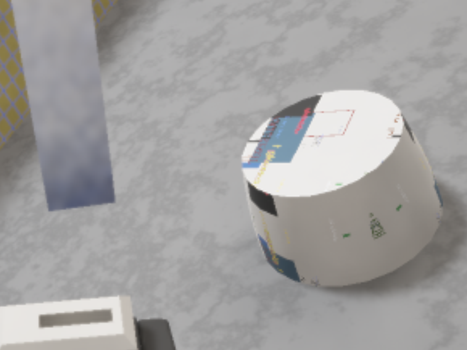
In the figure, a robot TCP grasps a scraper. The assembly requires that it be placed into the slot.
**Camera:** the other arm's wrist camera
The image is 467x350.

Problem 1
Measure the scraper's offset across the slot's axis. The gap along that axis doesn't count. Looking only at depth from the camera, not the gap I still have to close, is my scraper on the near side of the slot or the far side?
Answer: It's on the far side.
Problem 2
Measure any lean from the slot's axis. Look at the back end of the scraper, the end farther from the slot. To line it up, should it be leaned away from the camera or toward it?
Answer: Toward it
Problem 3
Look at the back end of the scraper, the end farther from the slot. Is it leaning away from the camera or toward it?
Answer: Away
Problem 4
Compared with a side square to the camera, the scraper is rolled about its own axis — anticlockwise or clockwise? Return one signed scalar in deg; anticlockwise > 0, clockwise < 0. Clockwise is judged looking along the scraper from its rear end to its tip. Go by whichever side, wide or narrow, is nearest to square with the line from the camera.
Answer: -1.6
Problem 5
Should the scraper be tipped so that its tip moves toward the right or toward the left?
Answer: Its tip should move toward the left.
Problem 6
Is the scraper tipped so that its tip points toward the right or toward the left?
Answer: Its tip points toward the right.
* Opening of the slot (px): [75, 318]
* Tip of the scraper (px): [82, 206]
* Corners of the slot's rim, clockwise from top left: [39, 314], [111, 308], [113, 321], [38, 328]
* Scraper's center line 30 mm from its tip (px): [56, 36]
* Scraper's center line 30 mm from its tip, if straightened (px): [66, 45]
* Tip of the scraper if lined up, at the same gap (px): [64, 222]
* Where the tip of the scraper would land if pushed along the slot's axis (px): [91, 301]
